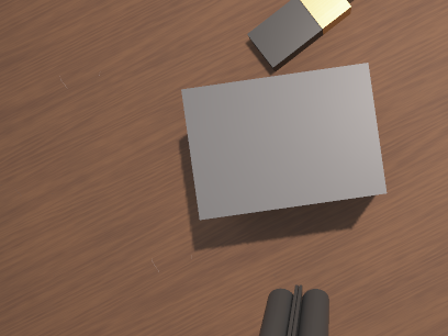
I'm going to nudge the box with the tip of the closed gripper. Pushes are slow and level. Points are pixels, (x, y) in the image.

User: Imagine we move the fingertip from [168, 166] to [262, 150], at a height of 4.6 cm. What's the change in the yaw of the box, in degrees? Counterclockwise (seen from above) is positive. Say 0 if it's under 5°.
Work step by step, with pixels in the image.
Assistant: In the image, it goes mostly right.
The center of mass is at [290, 148].
The push's line passes through the center of mass.
Pushing right, through the center of mass, slides it with almost no turn.
Answer: 0
